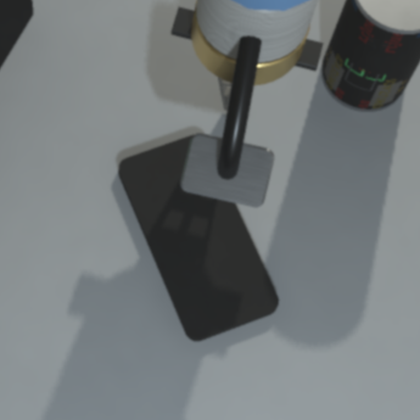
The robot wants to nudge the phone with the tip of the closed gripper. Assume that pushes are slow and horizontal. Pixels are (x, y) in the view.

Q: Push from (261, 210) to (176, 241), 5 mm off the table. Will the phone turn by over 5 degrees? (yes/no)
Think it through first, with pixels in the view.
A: In the view, it goes mostly left.
The center of mass is at (196, 234).
The push's line passes through the center of mass.
Pushing left, through the center of mass, slides it with almost no turn.
Answer: no
